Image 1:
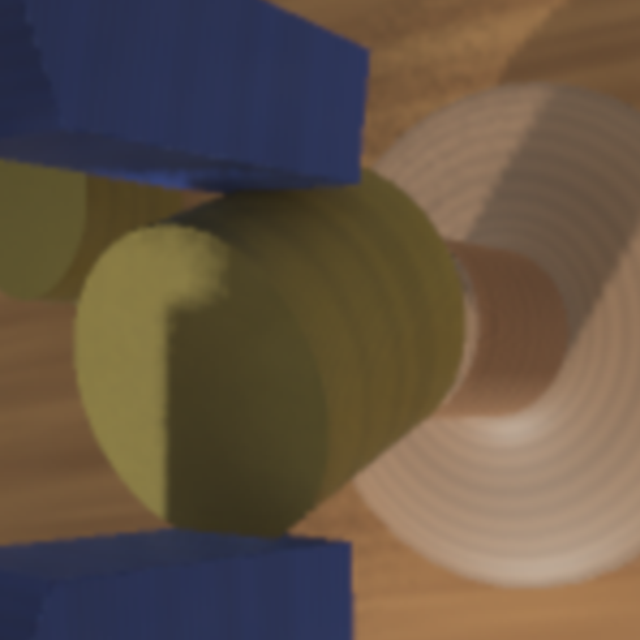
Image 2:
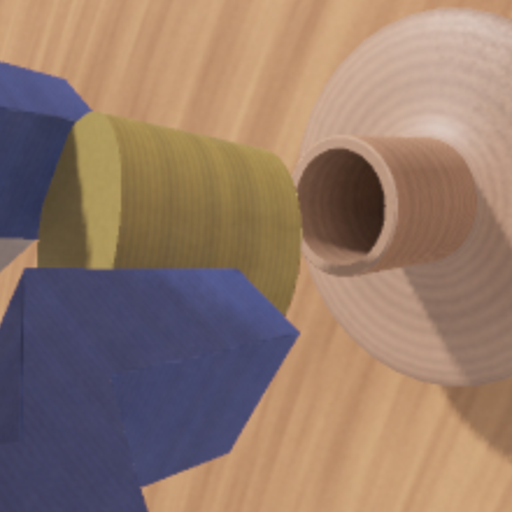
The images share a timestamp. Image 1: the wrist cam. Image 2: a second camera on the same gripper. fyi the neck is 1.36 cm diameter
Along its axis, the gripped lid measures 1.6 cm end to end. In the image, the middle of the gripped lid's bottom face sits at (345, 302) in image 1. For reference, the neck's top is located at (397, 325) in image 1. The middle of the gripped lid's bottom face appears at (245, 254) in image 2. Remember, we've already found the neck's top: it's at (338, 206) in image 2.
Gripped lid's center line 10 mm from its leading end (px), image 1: (257, 353)
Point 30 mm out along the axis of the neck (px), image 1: (118, 304)
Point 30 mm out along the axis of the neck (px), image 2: (95, 227)
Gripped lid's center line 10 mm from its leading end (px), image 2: (144, 239)
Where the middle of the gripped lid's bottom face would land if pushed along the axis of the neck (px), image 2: (329, 243)
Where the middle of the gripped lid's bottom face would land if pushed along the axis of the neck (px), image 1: (439, 311)

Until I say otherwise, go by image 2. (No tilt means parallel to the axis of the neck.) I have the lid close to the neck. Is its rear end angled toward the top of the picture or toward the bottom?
Top

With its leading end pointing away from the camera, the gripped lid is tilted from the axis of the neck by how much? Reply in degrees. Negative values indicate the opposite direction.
-16

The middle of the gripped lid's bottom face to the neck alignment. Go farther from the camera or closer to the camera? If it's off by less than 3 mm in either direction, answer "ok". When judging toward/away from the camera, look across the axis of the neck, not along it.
ok

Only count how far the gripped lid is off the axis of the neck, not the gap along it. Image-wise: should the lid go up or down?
Up

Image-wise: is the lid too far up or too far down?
Too far down
